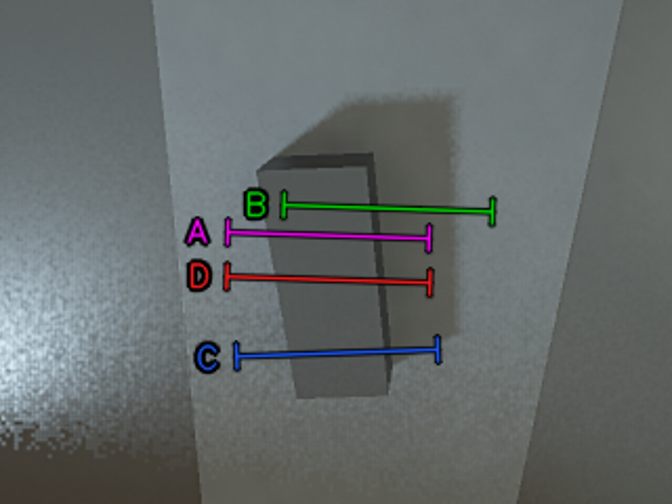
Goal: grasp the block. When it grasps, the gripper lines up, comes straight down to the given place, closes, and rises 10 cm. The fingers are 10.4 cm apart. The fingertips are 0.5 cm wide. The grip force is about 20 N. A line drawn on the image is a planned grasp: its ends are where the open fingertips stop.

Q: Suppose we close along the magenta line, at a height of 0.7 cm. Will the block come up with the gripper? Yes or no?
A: Yes
